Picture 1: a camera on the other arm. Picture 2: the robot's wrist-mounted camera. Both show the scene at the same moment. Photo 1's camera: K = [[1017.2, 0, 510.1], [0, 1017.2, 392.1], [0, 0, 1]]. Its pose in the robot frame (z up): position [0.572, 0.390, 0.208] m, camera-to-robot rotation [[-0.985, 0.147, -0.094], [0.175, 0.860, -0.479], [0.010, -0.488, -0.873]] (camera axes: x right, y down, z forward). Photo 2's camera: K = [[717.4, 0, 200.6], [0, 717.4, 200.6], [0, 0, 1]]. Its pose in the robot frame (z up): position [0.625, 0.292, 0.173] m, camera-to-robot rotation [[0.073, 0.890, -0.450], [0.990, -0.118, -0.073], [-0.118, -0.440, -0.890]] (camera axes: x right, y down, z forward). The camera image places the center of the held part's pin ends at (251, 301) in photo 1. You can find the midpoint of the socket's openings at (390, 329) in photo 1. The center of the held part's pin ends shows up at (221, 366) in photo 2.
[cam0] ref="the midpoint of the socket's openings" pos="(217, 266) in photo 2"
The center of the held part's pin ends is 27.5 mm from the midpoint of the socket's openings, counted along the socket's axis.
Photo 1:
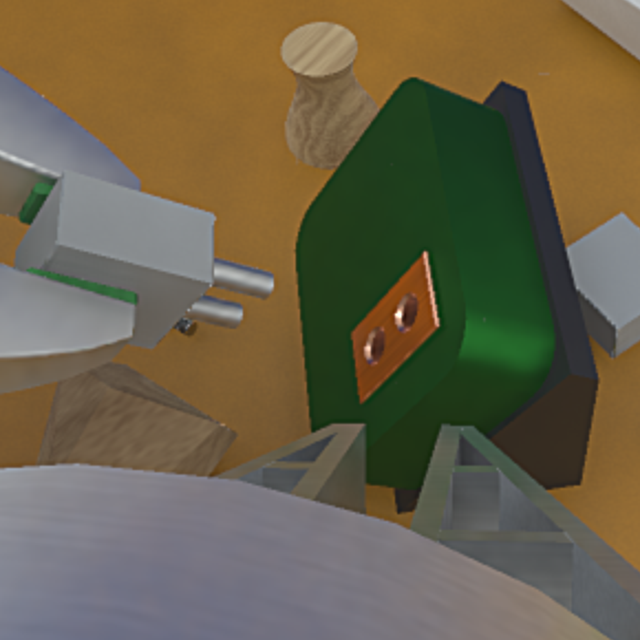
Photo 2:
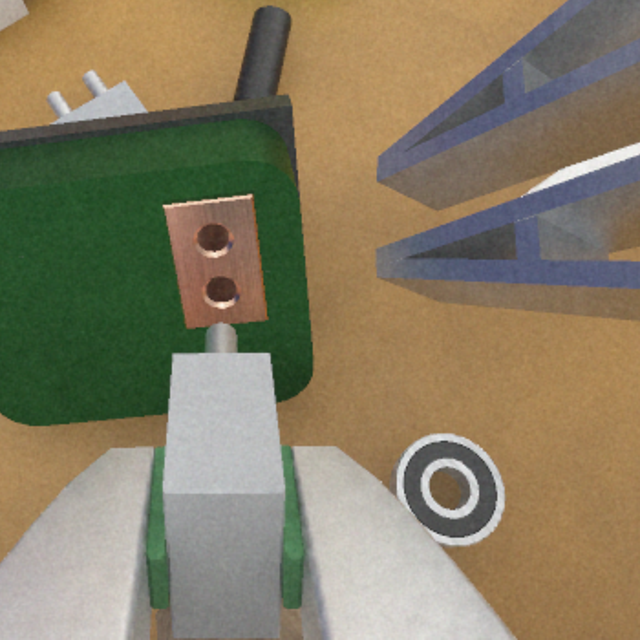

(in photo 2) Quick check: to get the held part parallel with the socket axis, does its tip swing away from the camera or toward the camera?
toward
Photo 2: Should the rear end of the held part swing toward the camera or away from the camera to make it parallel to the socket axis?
away
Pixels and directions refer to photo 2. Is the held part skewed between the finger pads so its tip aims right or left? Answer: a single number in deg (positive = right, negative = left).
0
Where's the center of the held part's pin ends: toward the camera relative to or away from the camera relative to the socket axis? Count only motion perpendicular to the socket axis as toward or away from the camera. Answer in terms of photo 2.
away
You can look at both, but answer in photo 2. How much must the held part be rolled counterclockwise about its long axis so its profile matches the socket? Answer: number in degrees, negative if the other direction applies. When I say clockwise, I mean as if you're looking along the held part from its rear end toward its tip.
6
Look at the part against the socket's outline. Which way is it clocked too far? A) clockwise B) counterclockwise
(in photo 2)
A
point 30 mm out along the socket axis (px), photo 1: (239, 294)
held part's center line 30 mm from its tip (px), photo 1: (72, 256)
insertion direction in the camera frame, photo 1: [0.80, 0.16, 0.58]
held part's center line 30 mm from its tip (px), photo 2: (224, 528)
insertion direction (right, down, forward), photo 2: [0.01, -0.47, 0.88]
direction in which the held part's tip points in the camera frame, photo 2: [0.01, -0.44, 0.90]
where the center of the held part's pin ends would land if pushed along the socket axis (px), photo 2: (219, 269)
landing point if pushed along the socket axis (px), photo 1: (389, 332)
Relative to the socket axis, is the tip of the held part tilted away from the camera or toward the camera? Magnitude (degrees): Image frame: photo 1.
away, 1°
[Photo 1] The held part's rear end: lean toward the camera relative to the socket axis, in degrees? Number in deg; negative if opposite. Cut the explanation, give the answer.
1
